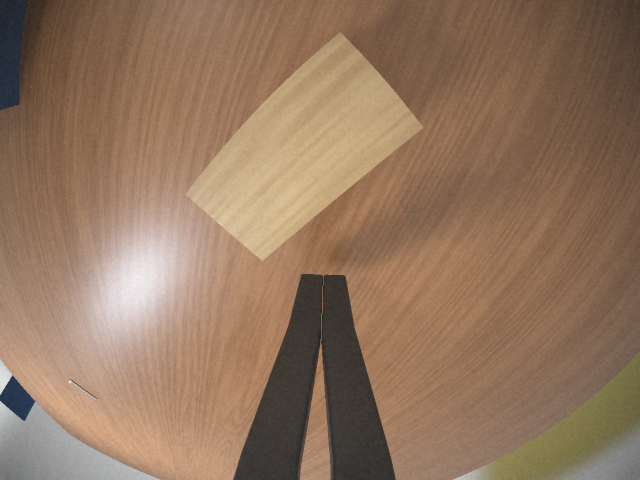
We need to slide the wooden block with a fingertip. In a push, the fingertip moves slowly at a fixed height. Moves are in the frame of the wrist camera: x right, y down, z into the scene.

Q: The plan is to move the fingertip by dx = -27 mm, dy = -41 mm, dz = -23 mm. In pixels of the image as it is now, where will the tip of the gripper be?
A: [247, 179]

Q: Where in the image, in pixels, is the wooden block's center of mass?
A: [298, 149]

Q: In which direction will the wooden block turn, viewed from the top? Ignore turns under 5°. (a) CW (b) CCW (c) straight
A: a

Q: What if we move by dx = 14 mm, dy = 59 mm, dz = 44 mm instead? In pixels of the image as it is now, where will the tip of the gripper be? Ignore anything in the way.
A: [344, 365]

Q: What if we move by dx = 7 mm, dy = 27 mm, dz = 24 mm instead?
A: [335, 327]

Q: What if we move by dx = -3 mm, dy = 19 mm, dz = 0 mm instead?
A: [315, 326]

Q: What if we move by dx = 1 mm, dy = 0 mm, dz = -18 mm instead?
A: [324, 292]

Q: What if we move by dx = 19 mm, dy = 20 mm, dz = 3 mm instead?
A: [364, 325]
